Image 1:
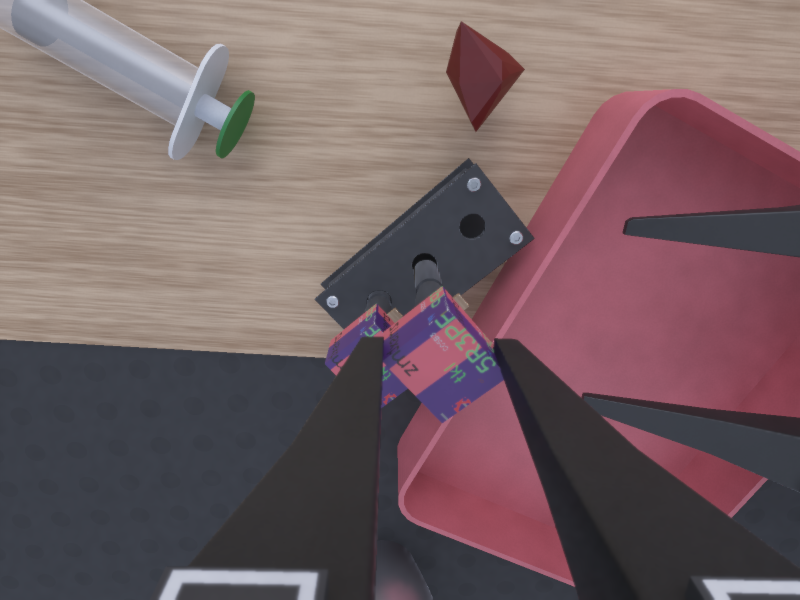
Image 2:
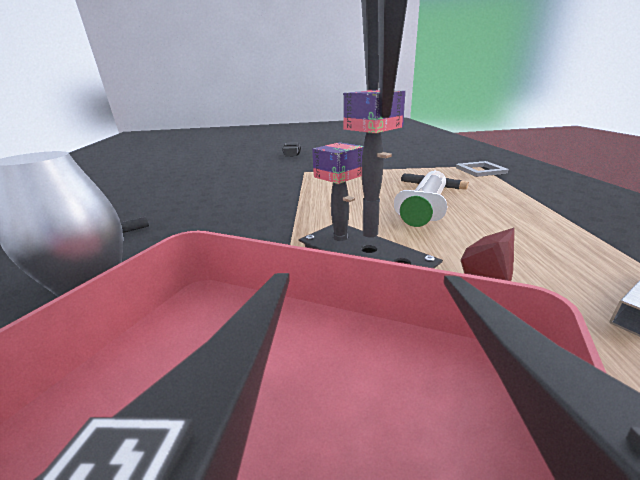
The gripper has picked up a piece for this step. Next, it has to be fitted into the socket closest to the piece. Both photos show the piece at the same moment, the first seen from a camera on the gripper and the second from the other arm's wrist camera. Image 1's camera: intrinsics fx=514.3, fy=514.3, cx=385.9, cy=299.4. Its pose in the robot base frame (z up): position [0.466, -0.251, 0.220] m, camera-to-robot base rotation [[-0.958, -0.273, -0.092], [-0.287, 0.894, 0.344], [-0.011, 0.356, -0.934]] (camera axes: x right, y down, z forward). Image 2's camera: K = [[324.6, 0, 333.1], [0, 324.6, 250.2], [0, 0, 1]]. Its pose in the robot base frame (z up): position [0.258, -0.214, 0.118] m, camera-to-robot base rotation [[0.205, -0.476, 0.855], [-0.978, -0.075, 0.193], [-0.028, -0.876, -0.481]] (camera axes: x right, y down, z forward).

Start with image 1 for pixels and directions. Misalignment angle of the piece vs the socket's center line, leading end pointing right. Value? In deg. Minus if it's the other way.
0
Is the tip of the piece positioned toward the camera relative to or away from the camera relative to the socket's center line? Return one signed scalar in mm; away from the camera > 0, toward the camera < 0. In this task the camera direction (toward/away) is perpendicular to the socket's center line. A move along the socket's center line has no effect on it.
-0.6
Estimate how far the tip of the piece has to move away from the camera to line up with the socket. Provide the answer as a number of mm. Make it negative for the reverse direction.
0.6
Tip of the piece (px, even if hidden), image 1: [425, 271]
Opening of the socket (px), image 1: [424, 265]
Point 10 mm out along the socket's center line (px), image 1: [426, 273]
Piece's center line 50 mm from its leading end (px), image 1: [436, 323]
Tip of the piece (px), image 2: [370, 234]
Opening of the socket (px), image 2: [368, 248]
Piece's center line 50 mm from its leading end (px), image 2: [372, 149]
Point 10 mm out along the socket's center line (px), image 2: [369, 234]
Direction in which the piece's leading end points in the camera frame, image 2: [0.03, 0.88, 0.48]
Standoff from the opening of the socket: 10.1 mm
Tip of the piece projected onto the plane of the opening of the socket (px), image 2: [369, 248]
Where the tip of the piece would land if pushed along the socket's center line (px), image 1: [424, 264]
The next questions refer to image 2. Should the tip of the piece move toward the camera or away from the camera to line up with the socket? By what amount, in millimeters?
Toward, 0.2 mm
